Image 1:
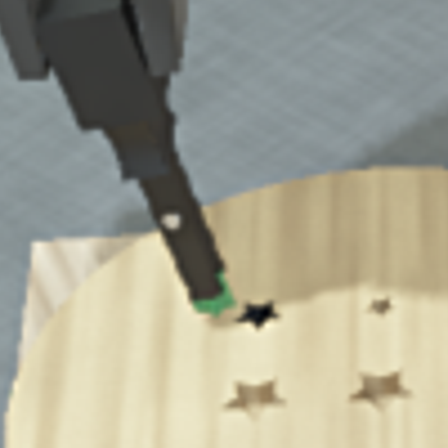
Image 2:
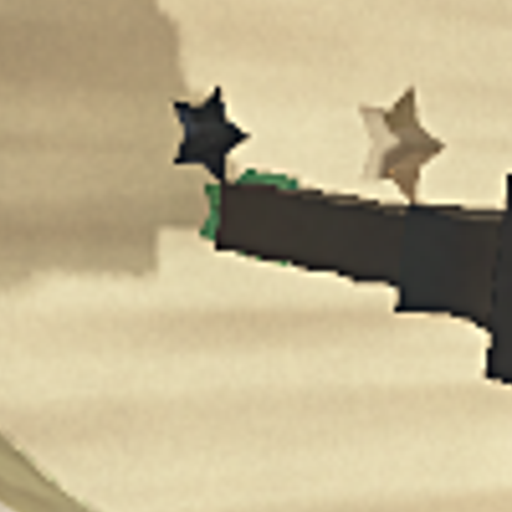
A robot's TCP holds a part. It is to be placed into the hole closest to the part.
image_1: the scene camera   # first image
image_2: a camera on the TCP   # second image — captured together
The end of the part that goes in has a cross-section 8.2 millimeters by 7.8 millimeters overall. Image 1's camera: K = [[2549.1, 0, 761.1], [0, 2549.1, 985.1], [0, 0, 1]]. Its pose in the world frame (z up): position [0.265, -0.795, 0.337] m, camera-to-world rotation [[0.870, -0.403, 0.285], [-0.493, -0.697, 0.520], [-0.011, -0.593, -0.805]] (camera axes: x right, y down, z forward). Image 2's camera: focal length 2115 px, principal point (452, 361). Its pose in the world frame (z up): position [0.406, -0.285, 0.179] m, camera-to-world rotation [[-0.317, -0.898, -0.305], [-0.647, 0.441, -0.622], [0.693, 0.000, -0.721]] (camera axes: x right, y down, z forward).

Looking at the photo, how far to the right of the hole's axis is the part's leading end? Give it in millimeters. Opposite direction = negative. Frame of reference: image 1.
-7.3

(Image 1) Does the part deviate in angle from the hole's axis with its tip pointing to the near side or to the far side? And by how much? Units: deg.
4° to the near side

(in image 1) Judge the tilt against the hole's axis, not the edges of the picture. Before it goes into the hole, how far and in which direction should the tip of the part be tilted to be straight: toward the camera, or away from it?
4° away from the camera

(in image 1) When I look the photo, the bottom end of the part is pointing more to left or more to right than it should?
right

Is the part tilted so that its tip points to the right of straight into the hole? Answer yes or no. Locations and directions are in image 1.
yes
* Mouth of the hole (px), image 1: (258, 314)
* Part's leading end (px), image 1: (217, 305)
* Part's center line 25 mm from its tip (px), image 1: (170, 195)
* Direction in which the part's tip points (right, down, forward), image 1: [0.18, 0.60, 0.78]
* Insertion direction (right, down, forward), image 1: [0.01, 0.59, 0.81]
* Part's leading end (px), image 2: (230, 211)
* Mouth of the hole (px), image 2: (208, 134)
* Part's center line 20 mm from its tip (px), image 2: (366, 238)
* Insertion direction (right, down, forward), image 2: [-0.69, 0.00, 0.72]
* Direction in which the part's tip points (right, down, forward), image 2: [-0.66, -0.17, 0.73]
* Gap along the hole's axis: 2.8 mm
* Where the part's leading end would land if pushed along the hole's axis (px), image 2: (211, 213)
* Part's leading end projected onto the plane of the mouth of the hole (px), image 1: (220, 317)
